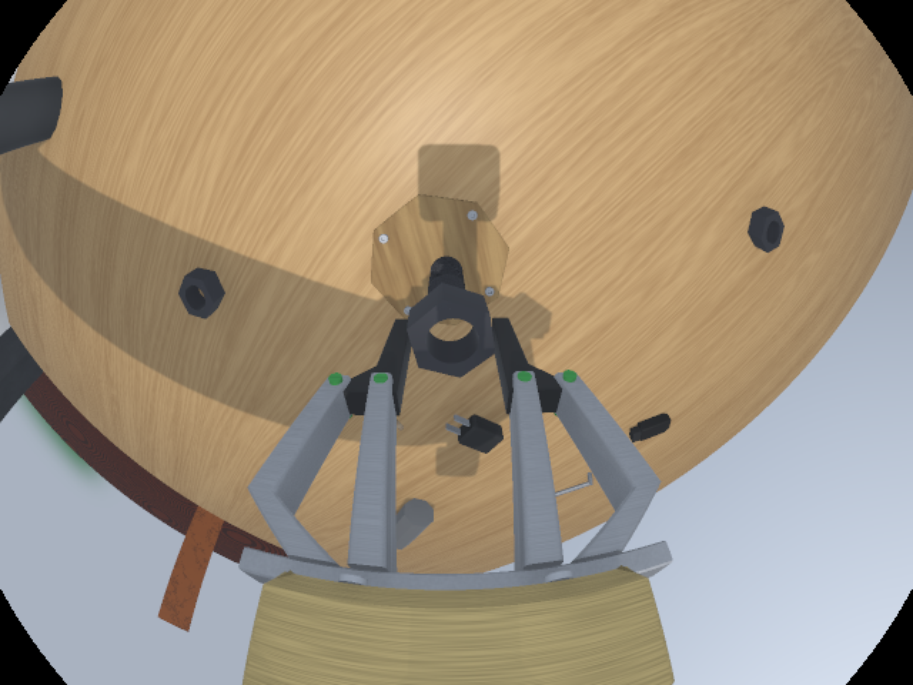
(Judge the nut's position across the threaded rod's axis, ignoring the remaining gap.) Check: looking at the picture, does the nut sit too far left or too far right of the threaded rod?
Too far right
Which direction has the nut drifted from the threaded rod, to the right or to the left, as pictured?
It has drifted to the right.
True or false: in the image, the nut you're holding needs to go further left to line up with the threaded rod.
True
